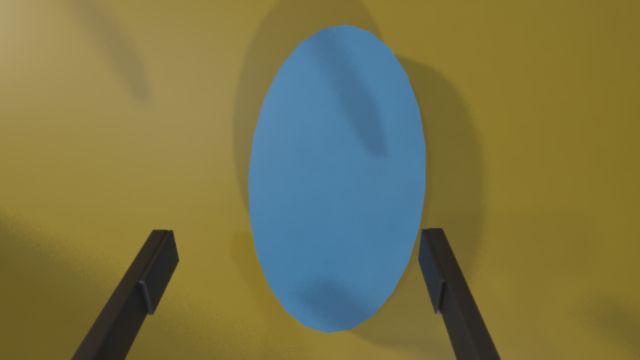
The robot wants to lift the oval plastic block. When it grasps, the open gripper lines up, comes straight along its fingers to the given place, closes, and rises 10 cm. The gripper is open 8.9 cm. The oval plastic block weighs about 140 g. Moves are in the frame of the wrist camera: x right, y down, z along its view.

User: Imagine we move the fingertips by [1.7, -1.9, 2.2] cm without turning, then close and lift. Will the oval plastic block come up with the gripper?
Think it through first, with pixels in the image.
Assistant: Open fingertips: [233, 191] and [446, 190]
Their height above the table: 2.8 cm
Way in: clear.
Between the pads: nothing. They close 0.6 cm short of it.
Answer: No.

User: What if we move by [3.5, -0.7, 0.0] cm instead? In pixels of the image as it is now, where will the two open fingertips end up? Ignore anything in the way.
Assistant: [271, 226] and [515, 225]

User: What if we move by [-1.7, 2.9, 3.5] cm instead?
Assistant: [165, 297] and [362, 297]

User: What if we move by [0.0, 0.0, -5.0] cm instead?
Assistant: [107, 276] and [467, 275]

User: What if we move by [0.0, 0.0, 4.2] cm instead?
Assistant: [207, 231] and [398, 230]

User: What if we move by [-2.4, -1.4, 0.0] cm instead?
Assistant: [111, 208] and [353, 207]
